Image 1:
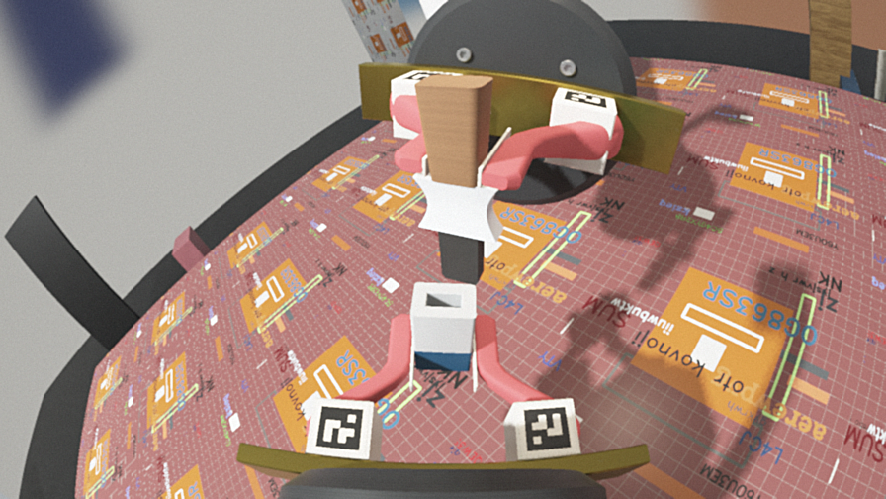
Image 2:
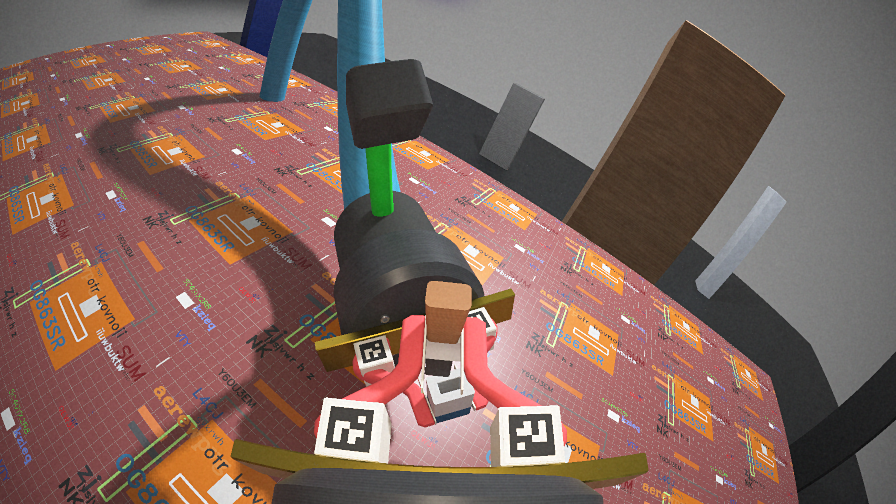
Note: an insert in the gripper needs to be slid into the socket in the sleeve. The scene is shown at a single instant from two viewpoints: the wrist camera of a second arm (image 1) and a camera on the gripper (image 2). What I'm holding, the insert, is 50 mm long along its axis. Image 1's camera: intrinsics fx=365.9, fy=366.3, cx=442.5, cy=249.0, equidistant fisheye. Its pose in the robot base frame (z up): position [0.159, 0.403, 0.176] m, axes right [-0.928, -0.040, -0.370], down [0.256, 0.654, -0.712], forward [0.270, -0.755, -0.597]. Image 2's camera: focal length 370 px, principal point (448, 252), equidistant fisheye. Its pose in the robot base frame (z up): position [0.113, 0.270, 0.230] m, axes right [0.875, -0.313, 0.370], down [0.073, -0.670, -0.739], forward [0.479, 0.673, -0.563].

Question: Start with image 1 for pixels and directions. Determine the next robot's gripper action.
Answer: Tilt the insert's tail end 4° right, pivoting on its leading end. Twist it 21° counterclockwise, as seen from its tail end. Move the insert 5.0 mm left and 2.7 mm farther from the camera. Then slide it straight in.
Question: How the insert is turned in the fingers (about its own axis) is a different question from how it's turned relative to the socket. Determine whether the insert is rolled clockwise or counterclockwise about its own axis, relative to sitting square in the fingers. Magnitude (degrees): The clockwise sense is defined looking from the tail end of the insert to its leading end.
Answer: 2° clockwise
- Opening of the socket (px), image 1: (444, 299)
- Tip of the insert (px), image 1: (463, 276)
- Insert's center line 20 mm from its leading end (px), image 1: (460, 212)
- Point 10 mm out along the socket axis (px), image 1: (444, 274)
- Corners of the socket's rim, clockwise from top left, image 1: (427, 292), (461, 293), (461, 307), (425, 305)
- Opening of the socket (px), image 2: (450, 385)
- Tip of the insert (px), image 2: (437, 371)
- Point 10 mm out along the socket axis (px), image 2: (451, 376)
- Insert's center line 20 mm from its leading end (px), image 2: (441, 346)
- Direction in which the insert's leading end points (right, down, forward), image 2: [-0.09, 0.70, 0.70]
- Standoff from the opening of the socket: 11.9 mm
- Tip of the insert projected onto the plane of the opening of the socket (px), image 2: (437, 383)
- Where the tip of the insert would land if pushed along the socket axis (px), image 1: (461, 307)
